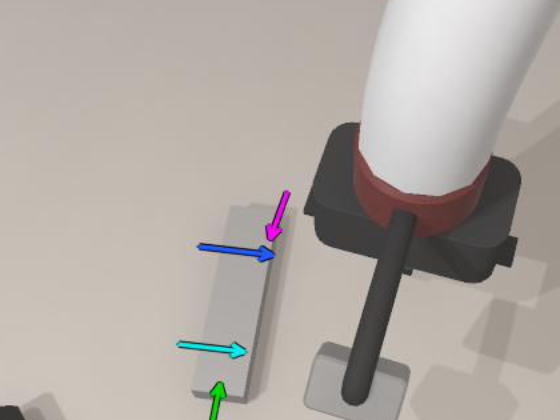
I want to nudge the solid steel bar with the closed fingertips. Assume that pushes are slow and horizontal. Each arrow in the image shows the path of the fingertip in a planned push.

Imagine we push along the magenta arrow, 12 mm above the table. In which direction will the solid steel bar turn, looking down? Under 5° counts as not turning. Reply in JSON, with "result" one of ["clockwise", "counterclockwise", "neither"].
{"result": "neither"}
